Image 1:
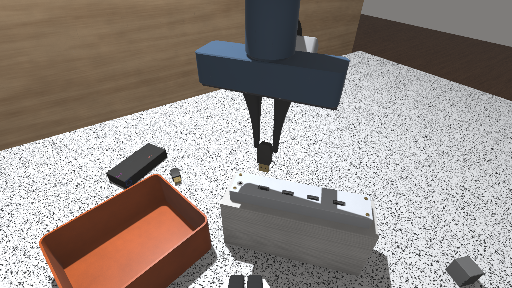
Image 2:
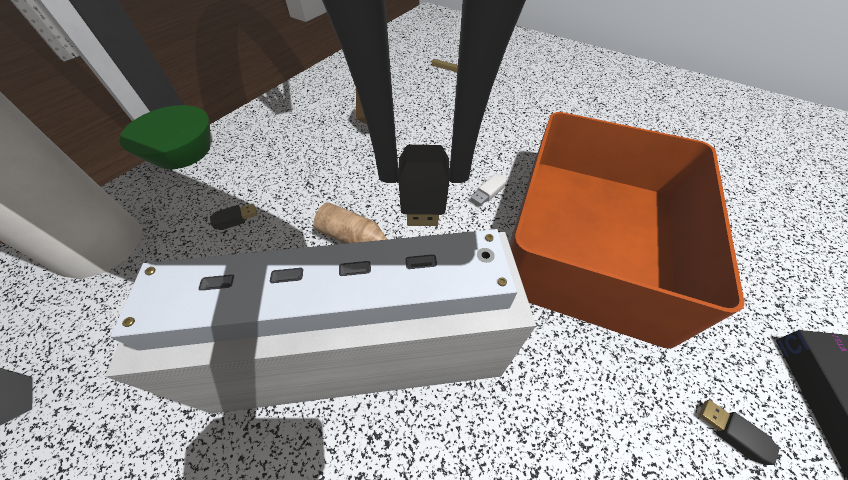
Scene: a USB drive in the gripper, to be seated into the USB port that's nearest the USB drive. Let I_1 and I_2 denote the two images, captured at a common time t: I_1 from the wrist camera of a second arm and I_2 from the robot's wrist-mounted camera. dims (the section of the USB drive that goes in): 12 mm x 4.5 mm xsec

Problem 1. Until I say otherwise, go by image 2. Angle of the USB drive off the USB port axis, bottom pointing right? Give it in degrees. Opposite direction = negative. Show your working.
Bottom at [422, 221]
30 mm back along its center line: [424, 169]
If it were straight, that would be at [422, 161]
The difference has a component of 1.5 px right
At about 3.17 px/mm, that's 1.5 / 3.17 = 0.5 mm
Its top leans asin(0.5 / 30) = 1° that way, so its bottom points left
Answer: -1
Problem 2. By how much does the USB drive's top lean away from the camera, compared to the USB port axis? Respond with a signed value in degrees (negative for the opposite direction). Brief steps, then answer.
If it were straight, the USB drive would be seen about 40° from end-on
It's seen about 33° from end-on
Its top leans 40 - 33 = 7° closer to the camera, so its bottom points farther from the camera
Answer: -7
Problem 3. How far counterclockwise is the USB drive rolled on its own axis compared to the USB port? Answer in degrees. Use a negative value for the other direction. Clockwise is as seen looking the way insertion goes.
-7
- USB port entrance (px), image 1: [263, 188]
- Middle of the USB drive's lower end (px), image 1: [263, 170]
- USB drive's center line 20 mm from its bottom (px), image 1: [264, 156]
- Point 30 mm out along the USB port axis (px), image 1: [264, 170]
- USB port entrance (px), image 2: [421, 261]
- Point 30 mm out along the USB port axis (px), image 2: [420, 219]
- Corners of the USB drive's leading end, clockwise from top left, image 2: [407, 216], [437, 216], [438, 226], [407, 226]
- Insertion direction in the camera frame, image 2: [0.00, 0.59, 0.81]
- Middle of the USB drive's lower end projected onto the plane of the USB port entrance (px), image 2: [422, 261]
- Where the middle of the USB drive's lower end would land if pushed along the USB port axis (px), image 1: [263, 188]
